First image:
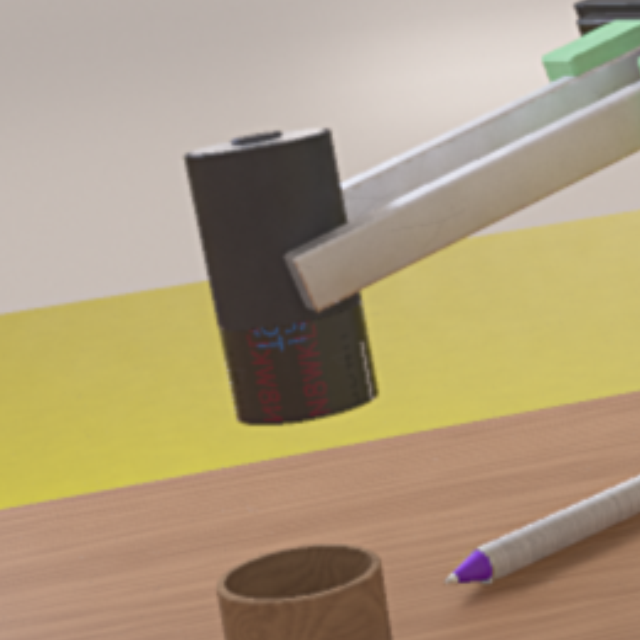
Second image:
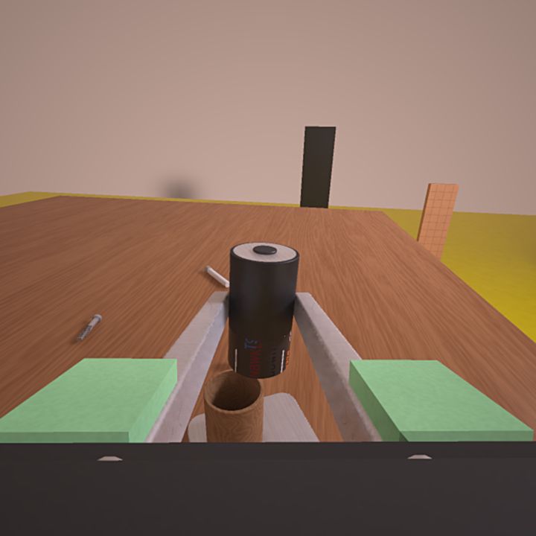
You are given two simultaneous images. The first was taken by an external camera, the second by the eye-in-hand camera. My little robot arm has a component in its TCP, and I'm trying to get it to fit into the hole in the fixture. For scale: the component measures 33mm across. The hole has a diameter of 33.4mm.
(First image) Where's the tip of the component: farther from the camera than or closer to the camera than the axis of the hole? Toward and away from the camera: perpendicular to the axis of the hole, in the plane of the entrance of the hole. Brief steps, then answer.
The first image: tip at [308, 406], hole at [298, 571]
The second image: tip at [258, 358], hole at [234, 388]
Let g be the gap along the axis, d the offset away from the first image's camera, and s the offset to the right in the first image
s ≈ 7.8 mm
In the first image it looks 36.7 mm out along the axis: 0.95 g + 0.32 d = 36.7
In the second image it looks 13.5 mm across the axis (right is positive): 0.94 d - 0.35 s = 13.5
Solving: g = 32.8 mm, d = 17.3 mm
=> farther

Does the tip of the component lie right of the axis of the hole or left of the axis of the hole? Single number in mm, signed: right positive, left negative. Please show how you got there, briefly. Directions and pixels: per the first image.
Tip at [308, 406], hole at [298, 571]
Gap along the axis ≈ 32.9 mm
Pushed straight in, it lands at [328, 542]
Its miss has a component of 34.4 px right
Scale that way ≈ 4.41 px/mm
Offset = 34.4 / 4.41 = 7.8 mm
=> +7.8

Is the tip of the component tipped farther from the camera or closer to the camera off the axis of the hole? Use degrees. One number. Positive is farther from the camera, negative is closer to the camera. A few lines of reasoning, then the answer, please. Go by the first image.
If it were straight, the component would be seen about 76° from end-on
It's seen about 78° from end-on
Its upper end leans 78 - 76 = 2° farther from the camera, so its tip points closer to the camera
=> -2
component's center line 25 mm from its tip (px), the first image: [287, 300]
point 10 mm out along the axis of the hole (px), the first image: [291, 529]
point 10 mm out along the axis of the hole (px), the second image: [233, 376]
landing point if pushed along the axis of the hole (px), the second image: [257, 404]

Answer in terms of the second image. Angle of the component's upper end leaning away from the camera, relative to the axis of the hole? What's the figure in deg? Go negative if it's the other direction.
+2

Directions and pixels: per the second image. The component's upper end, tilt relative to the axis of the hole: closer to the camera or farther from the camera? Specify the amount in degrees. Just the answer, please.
2° farther

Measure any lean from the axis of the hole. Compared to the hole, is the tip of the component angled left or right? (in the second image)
Left.

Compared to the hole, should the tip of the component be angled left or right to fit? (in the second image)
Right.
